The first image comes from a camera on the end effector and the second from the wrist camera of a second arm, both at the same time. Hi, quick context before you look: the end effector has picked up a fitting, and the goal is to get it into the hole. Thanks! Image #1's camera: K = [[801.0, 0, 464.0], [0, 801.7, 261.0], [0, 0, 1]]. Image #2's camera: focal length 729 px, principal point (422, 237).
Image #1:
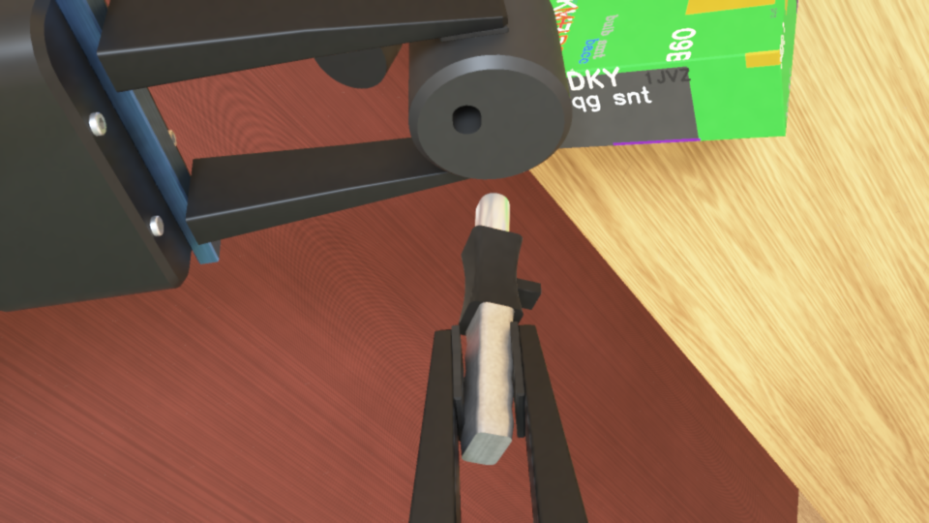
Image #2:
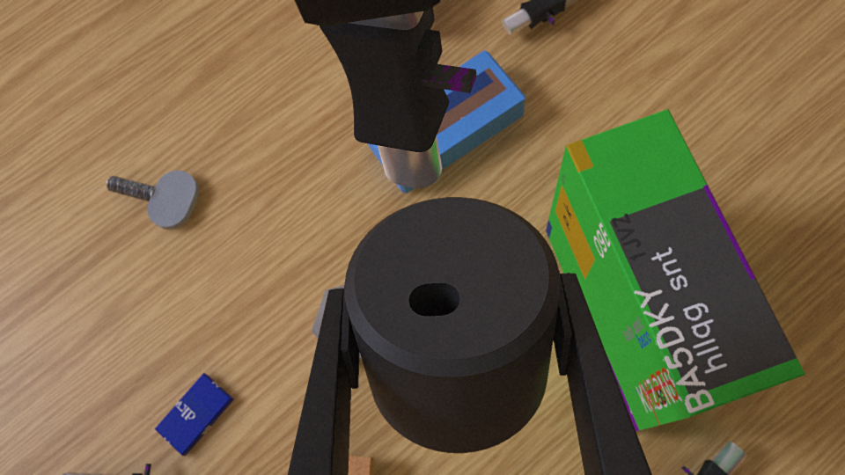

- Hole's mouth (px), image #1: (466, 120)
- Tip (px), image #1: (492, 206)
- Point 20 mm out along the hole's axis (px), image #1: (470, 182)
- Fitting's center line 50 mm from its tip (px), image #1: (487, 418)
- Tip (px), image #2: (413, 170)
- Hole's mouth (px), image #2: (434, 299)
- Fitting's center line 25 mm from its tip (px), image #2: (384, 39)
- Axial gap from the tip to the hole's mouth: 28.5 mm
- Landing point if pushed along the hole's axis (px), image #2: (426, 279)
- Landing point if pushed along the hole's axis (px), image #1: (485, 114)
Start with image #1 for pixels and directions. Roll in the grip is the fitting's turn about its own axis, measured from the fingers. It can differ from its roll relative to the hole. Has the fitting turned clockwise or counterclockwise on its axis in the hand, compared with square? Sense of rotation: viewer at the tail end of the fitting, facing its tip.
Clockwise
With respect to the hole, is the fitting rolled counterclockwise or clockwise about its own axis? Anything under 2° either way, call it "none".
Clockwise
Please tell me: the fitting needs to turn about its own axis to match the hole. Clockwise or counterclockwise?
Counterclockwise
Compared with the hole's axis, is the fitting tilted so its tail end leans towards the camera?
Yes
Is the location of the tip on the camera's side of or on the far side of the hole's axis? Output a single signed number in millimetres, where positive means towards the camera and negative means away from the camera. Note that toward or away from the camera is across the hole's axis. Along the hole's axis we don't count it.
+1.2
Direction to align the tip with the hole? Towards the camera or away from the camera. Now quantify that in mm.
Away, 1.2 mm
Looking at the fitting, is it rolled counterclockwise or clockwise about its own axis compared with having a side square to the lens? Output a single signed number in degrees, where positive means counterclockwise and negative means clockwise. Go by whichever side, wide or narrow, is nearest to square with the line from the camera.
-17
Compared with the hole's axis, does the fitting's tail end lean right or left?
Left
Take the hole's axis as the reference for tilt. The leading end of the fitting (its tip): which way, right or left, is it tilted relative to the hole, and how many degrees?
Right, 4°
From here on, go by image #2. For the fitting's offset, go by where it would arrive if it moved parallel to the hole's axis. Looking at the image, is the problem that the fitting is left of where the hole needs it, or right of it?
It's left of it.
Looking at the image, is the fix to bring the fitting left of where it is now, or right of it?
The fix is to bring it right.
